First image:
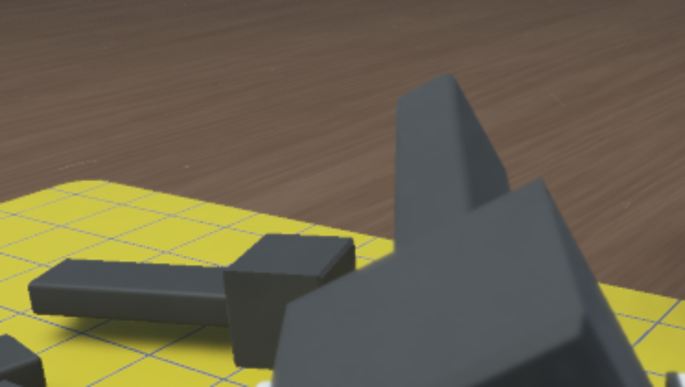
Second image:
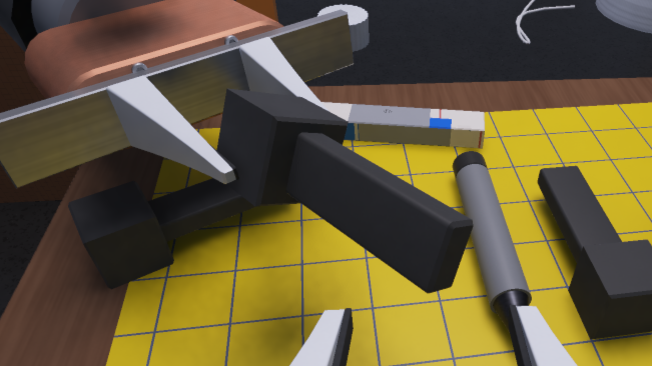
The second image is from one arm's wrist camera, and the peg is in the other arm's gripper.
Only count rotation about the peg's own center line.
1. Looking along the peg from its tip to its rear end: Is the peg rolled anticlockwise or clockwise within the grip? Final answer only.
Clockwise
